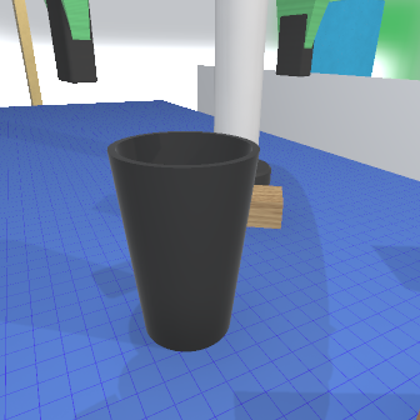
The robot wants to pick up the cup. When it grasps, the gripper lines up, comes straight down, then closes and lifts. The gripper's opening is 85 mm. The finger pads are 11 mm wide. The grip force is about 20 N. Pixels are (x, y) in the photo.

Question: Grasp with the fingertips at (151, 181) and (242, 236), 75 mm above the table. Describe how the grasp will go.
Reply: It's held firmly, and lifts cleanly.
